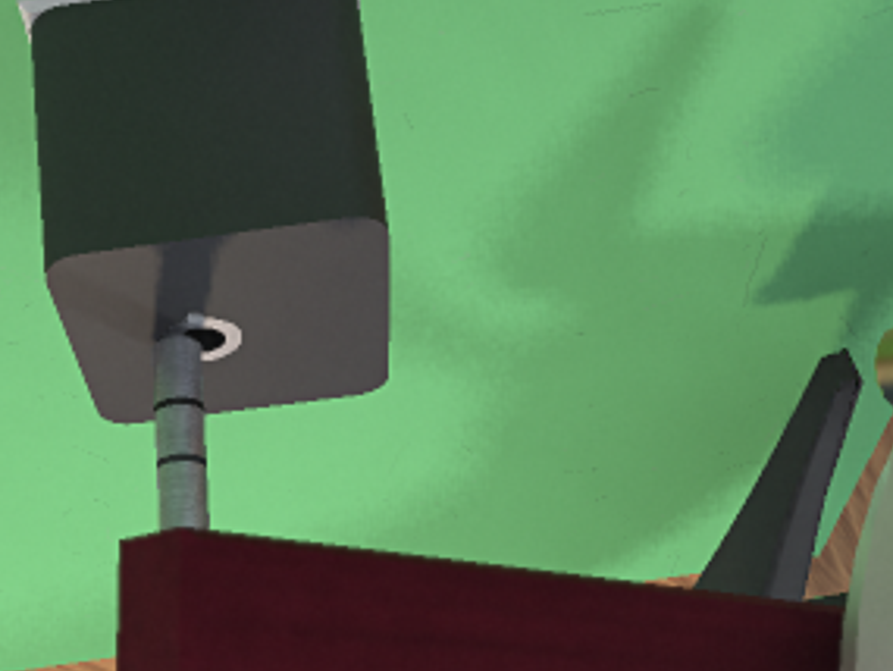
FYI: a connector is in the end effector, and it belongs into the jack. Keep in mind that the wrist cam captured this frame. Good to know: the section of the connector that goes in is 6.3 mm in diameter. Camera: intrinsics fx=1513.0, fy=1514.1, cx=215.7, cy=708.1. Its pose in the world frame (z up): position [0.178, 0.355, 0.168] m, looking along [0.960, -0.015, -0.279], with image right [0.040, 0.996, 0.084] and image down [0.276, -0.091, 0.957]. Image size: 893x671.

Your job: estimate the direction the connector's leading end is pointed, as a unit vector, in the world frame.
[-0.07, 0.04, -1.00]
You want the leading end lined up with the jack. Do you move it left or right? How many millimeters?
right, 3 mm
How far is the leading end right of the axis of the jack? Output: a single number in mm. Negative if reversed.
-3
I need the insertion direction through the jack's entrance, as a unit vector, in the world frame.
[0.00, 0.00, -1.00]
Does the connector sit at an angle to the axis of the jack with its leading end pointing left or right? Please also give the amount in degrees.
right, 2°
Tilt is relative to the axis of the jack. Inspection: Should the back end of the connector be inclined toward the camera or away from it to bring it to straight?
The back end should be inclined 4° toward the camera.
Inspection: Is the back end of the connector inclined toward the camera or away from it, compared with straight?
The back end is inclined 4° away from the camera.
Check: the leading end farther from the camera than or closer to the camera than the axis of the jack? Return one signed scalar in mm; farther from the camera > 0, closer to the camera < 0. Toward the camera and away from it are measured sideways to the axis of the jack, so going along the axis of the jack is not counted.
-1
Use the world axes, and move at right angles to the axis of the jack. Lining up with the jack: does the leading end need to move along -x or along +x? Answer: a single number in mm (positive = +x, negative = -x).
1
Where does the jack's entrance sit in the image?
x=200, y=340
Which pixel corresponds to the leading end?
x=176, y=341
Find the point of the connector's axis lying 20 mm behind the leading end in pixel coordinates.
x=182, y=489
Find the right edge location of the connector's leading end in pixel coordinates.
x=193, y=341
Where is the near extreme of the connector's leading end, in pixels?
x=175, y=334
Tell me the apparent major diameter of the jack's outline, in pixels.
51 px
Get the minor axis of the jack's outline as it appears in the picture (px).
26 px
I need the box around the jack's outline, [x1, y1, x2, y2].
[175, 327, 225, 353]
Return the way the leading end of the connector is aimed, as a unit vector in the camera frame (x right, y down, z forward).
[-0.04, -0.98, 0.21]
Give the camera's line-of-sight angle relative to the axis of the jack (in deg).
60°
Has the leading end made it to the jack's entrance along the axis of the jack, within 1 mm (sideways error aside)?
yes
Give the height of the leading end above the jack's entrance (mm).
0 mm
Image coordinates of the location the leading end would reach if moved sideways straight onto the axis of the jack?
x=200, y=342
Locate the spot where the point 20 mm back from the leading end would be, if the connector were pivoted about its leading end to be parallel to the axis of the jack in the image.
x=188, y=484
